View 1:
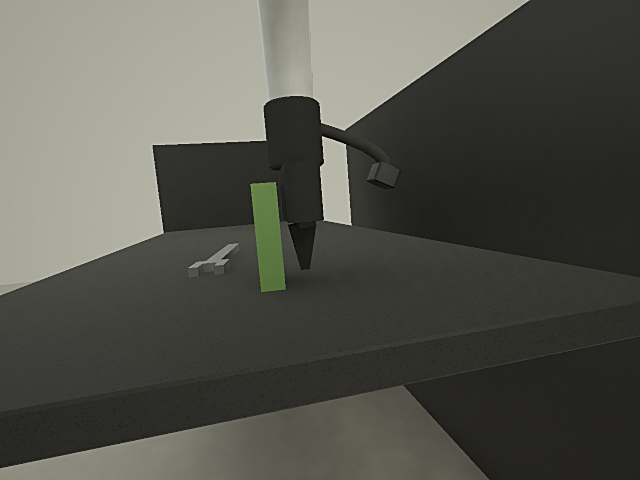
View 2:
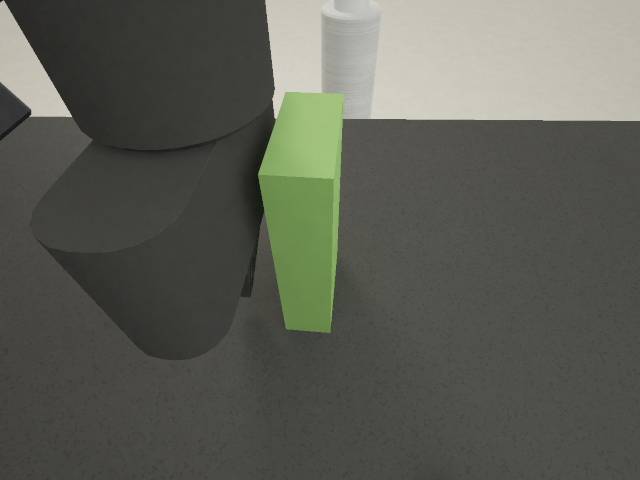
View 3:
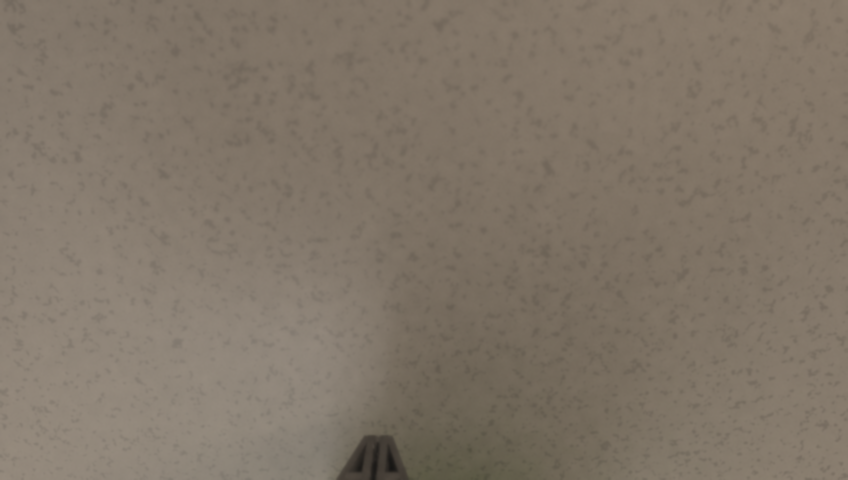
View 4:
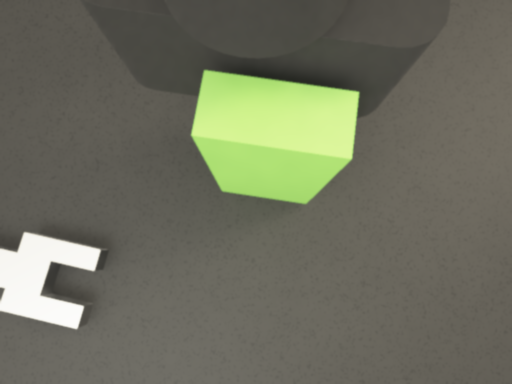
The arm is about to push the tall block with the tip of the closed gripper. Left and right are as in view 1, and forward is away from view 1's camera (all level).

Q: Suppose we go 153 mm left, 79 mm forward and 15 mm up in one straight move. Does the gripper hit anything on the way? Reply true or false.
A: true
